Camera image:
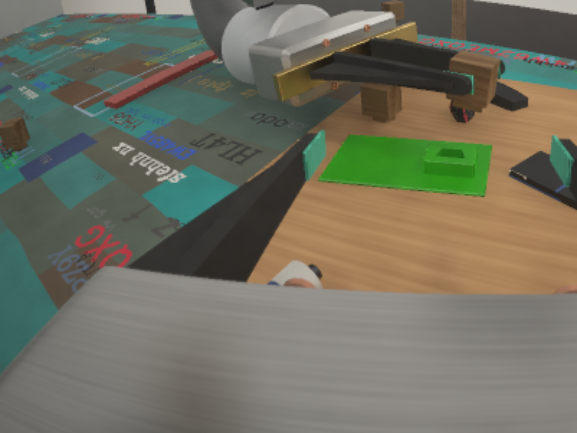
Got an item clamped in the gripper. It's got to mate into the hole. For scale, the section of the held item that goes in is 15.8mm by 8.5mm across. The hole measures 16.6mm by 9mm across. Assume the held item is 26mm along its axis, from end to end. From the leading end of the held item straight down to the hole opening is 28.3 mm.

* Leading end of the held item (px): (469, 106)
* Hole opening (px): (450, 153)
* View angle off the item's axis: 65°
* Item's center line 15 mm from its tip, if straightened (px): (470, 79)
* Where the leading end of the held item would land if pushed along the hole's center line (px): (468, 154)
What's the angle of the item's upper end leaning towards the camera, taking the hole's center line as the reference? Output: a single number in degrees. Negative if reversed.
1
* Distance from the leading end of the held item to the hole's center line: 9 mm
